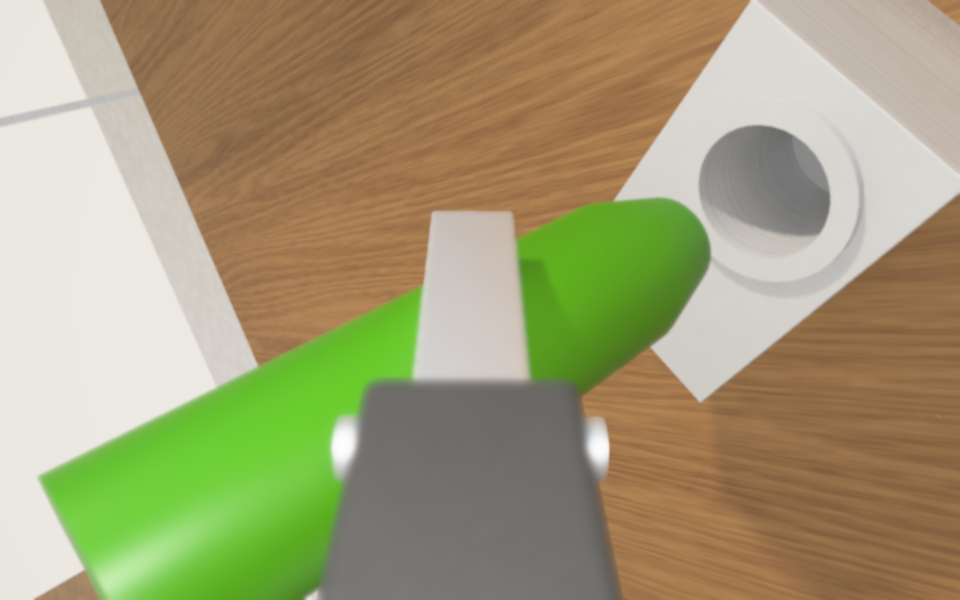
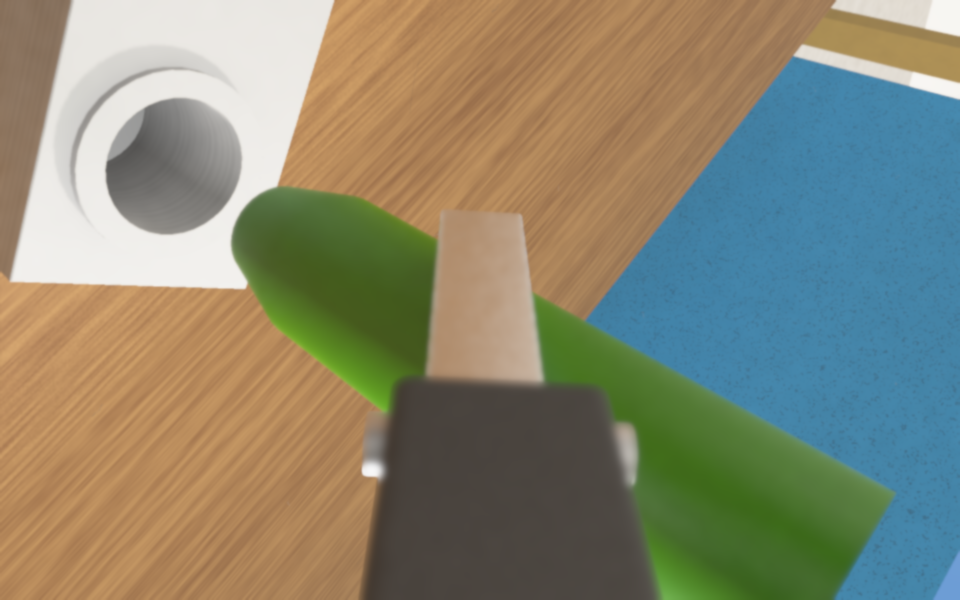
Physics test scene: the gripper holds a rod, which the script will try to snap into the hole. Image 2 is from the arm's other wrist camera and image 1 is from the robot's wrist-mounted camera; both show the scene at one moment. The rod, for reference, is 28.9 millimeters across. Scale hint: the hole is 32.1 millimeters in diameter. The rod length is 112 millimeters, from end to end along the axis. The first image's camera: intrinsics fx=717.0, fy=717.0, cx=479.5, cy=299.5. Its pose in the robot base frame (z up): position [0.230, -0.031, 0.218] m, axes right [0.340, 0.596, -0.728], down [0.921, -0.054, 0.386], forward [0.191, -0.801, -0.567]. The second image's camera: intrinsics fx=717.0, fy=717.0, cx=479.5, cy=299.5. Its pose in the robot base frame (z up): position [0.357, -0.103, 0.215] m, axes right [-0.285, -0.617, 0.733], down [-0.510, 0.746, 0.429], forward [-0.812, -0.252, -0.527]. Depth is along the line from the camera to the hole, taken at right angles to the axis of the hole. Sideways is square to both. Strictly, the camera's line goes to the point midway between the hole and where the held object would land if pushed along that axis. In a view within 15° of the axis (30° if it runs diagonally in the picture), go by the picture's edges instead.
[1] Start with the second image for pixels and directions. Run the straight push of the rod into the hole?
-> Yes. It's lined up and straight, so slide it straight in.
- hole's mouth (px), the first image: (759, 194)
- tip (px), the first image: (666, 244)
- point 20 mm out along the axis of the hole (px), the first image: (712, 222)
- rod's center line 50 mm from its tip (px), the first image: (489, 351)
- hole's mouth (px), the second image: (178, 168)
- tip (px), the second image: (275, 233)
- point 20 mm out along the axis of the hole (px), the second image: (227, 200)
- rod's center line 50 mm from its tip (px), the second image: (454, 350)
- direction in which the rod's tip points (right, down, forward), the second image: [-0.73, -0.43, 0.53]
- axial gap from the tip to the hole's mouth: 36 mm
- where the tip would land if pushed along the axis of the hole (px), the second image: (181, 171)
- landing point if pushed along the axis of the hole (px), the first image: (758, 190)
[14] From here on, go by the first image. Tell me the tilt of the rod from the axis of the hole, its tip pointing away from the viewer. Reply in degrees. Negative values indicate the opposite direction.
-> 0
